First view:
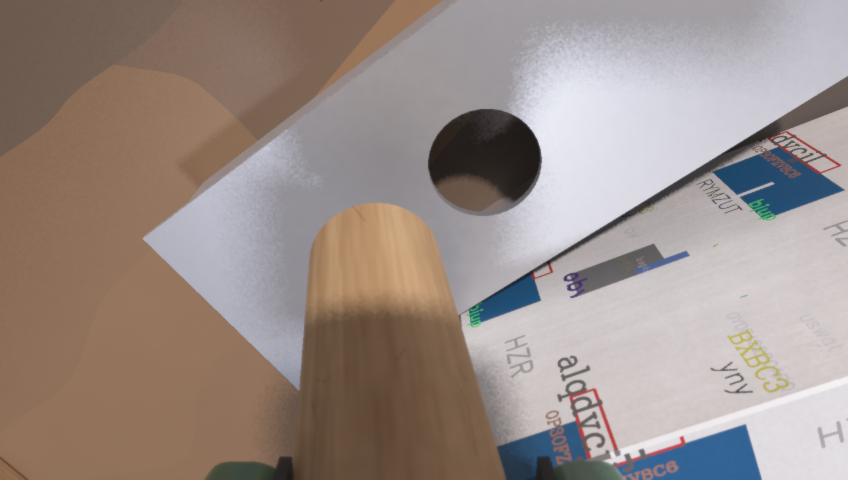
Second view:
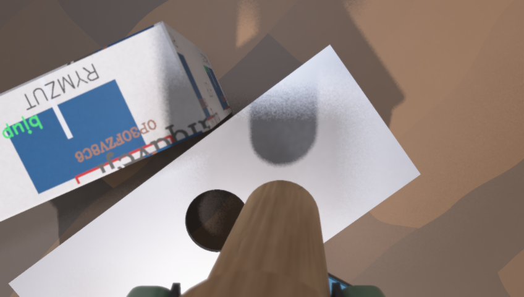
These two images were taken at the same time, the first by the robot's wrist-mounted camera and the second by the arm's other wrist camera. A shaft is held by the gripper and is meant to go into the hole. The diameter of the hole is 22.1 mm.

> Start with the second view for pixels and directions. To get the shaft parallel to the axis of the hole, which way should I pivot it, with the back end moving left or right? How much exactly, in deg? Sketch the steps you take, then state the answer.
Tip at [281, 215]
30 mm back along its center line: [274, 256]
If it were straight, that would be at [289, 257]
The difference has a component of 14.7 px left
At about 4.64 px/mm, that's 14.7 / 4.64 = 3.2 mm
Its back end leans asin(3.2 / 30) = 6° that way, so its tip points right
So: 6° right
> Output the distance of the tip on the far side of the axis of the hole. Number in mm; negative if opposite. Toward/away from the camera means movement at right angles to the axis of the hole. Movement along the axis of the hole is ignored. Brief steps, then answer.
The second view: tip at [281, 215], hole at [217, 221]
The first view: tip at [374, 256], hole at [484, 164]
Let g be the gap along the axis, d the offset away from the second view's camera, and s the offset to the right in the second view
s ≈ 19.6 mm
In the second view it looks -6.4 mm out along the axis: 0.31 g + 0.93 d - 0.2 s = -6.4
In the first view it looks 10.3 mm out along the axis: 0.36 g - 0.87 d - 0.33 s = 10.3
Solving: g = 22.2 mm, d = -10.1 mm
So: -10.1
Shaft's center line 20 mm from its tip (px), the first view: [381, 322]
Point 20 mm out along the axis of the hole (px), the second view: [211, 242]
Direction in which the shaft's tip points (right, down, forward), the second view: [0.09, -0.12, 0.99]
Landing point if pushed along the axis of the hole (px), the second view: [277, 196]
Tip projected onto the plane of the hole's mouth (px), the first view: [380, 204]
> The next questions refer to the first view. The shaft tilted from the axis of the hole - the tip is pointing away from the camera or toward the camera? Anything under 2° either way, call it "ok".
ok
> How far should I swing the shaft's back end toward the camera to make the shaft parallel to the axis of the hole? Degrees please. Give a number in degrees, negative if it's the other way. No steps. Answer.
0
